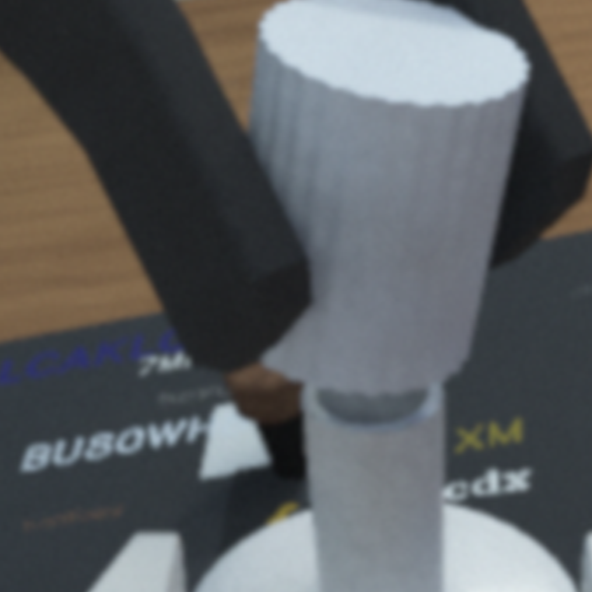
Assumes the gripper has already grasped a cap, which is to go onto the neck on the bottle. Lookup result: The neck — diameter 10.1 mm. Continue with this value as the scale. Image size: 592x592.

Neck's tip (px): (372, 391)
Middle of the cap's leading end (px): (348, 327)
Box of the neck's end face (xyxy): [303, 351, 442, 432]
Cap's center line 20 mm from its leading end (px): (394, 47)
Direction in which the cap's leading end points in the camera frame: [-0.16, 0.79, 0.60]
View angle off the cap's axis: 60°
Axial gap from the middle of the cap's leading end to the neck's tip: 0.008 m
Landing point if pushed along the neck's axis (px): (353, 418)
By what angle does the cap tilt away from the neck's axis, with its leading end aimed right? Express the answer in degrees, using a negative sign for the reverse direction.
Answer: -11
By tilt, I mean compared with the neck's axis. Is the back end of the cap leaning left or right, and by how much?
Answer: Right, 11°
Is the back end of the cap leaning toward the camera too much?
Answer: No
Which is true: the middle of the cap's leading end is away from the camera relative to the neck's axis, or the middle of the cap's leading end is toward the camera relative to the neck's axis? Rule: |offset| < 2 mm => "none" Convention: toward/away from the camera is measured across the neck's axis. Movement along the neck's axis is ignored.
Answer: Toward
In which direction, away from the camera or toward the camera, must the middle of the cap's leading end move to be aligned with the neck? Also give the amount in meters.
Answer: Away, 0.003 m
